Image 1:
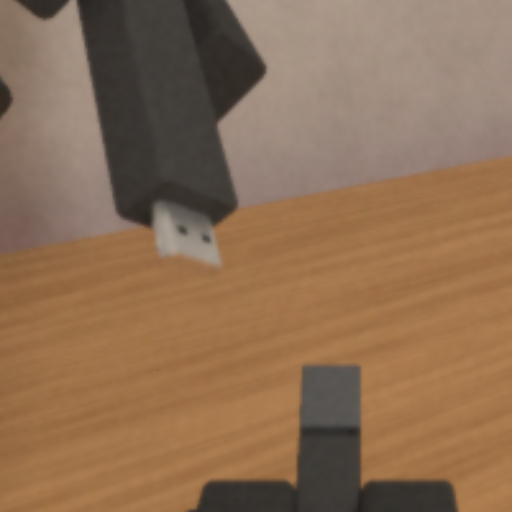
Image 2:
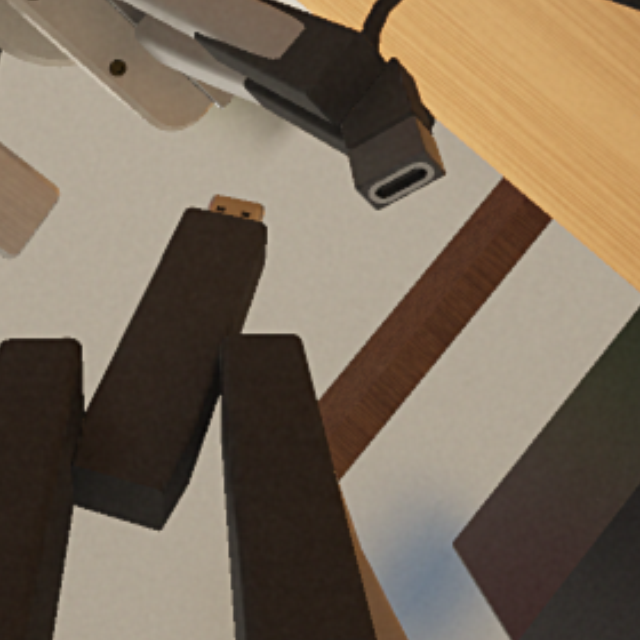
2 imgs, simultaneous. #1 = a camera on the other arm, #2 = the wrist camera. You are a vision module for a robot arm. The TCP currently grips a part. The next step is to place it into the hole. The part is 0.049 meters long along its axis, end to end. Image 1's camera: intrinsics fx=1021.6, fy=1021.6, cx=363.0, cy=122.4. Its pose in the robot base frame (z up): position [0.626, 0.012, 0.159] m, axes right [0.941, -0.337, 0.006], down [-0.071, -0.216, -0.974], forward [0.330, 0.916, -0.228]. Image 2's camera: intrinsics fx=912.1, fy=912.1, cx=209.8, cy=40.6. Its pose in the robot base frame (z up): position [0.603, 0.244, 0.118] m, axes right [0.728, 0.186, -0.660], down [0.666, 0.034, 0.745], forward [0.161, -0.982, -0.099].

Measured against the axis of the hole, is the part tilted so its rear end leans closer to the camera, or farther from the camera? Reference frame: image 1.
Closer

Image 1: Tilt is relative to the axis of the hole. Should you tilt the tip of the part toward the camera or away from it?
toward

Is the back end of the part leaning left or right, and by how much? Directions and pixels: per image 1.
Left, 18°

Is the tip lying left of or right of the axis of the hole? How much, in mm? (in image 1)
Left, 16.6 mm

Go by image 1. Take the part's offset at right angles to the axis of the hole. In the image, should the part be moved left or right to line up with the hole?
Right

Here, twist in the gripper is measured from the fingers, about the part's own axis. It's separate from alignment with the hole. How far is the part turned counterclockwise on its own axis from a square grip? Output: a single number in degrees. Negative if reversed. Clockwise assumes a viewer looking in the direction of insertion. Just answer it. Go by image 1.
-1

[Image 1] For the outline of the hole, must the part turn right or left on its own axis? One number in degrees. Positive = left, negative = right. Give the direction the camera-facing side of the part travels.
-39

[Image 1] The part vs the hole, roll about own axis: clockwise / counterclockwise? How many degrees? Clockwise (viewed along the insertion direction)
Clockwise, 39 degrees

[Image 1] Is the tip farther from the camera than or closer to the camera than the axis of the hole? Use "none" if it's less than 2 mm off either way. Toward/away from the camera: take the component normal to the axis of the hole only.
Closer

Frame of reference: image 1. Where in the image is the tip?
[192, 267]

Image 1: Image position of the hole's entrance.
[332, 392]

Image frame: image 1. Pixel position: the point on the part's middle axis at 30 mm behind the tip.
[144, 59]

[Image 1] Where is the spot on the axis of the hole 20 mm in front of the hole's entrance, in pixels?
[336, 258]

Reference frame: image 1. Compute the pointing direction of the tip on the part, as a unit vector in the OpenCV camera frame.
[0.29, 0.77, -0.57]

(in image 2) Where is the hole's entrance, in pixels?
[400, 183]

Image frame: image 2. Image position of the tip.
[238, 204]

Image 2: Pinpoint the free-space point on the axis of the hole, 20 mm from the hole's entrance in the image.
[431, 291]

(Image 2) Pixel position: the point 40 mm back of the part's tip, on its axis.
[146, 426]

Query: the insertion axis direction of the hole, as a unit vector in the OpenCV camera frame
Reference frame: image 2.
[-0.03, -0.59, 0.80]

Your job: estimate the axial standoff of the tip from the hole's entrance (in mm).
2.7 mm

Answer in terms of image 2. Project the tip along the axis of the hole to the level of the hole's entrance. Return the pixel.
[237, 191]

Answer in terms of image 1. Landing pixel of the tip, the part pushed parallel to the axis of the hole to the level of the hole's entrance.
[189, 287]

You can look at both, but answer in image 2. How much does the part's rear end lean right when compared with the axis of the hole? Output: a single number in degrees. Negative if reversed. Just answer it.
-16

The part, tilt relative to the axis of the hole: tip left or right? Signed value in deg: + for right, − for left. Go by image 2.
16
